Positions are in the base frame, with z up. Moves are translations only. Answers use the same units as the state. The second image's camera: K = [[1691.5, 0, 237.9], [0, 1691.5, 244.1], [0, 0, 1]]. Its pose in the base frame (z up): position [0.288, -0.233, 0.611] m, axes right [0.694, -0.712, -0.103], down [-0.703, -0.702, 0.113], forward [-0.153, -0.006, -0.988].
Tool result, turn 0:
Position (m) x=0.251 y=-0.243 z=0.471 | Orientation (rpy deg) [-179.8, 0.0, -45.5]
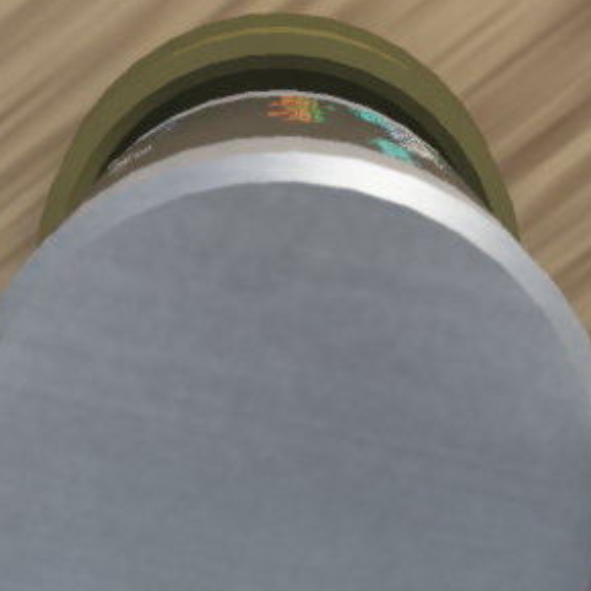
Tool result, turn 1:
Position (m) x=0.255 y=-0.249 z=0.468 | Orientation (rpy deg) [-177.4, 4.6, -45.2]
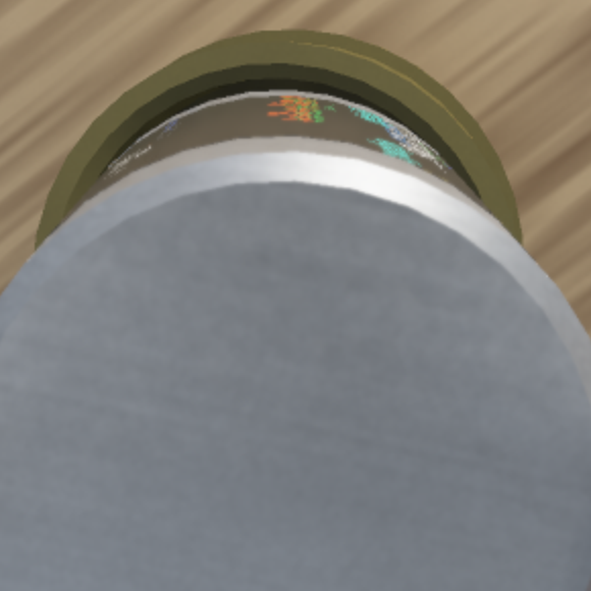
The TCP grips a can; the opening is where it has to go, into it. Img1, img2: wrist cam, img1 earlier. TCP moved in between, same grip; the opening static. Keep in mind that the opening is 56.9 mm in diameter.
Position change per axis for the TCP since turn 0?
x=0.004 y=-0.006 z=-0.003

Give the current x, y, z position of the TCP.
x=0.255 y=-0.249 z=0.468
